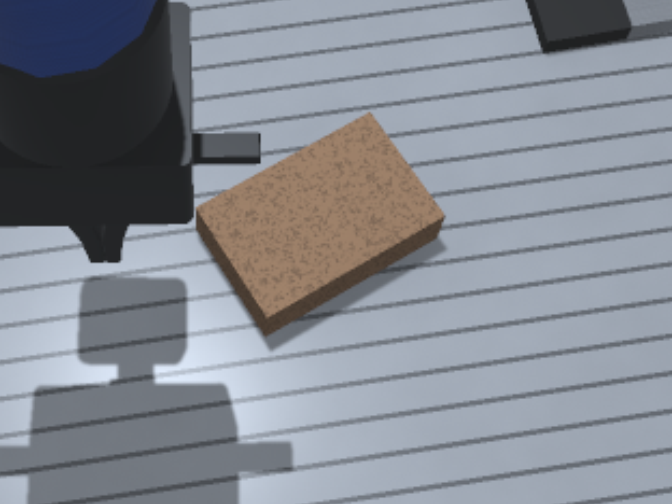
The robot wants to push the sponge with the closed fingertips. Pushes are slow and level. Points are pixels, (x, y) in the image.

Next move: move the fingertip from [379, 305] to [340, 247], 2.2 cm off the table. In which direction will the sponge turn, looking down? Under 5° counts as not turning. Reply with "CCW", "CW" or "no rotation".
no rotation

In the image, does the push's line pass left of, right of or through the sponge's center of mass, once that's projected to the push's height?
Through it

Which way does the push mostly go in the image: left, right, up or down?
up
